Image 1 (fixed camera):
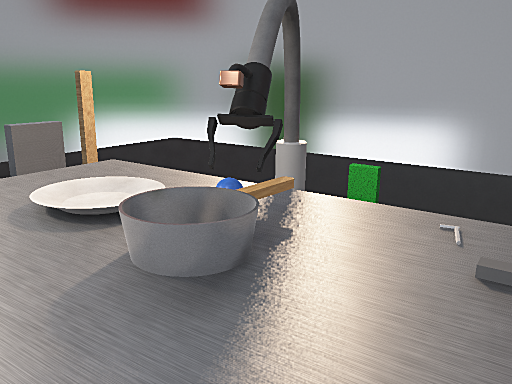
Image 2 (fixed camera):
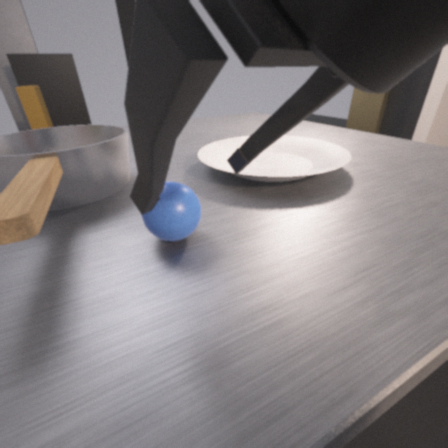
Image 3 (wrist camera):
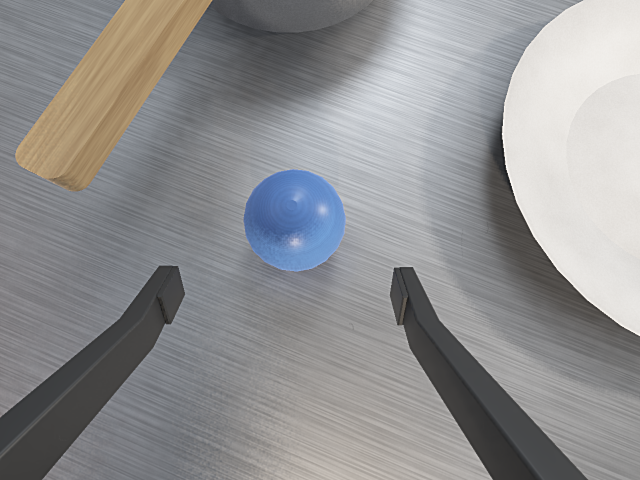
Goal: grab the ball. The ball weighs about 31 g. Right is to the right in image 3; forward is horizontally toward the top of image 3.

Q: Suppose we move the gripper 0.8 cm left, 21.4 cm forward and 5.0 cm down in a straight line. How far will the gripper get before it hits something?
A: About 12.1 cm
